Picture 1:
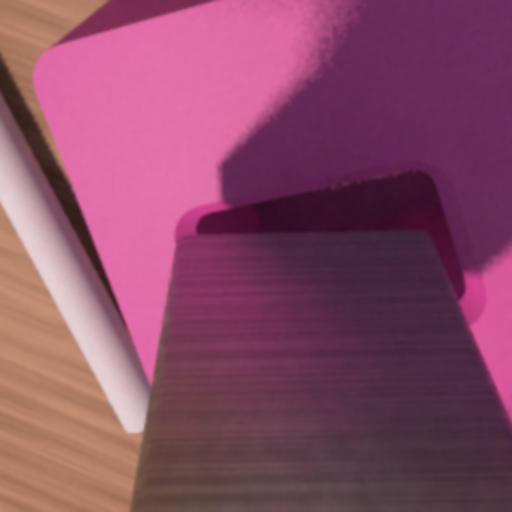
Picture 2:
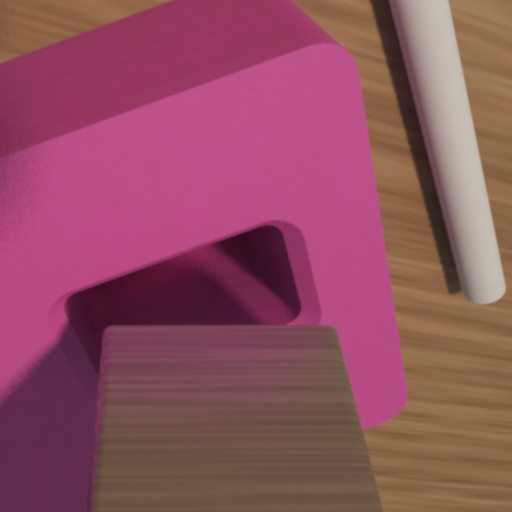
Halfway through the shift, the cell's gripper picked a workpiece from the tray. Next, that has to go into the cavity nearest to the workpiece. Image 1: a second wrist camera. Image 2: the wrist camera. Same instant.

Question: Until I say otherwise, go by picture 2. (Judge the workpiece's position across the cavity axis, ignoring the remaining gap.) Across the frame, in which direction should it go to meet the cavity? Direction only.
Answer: left

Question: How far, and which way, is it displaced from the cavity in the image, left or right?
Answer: 1.4 mm right

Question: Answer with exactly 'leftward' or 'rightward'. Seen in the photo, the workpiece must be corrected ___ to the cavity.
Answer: leftward

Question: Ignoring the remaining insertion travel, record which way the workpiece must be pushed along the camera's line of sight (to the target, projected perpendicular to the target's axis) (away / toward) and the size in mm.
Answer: Toward, 1.5 mm

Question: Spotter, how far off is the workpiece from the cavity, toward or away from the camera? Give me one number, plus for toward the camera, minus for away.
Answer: -1.5 mm

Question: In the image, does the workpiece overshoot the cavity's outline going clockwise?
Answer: Yes.

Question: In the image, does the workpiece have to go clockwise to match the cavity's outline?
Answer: No.

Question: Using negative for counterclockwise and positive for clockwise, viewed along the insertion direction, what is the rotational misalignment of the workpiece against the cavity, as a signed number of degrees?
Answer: +17°

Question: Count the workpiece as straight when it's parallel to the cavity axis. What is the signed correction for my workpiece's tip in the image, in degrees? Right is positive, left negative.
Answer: -11°

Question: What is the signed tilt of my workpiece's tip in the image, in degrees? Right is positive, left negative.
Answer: 11°
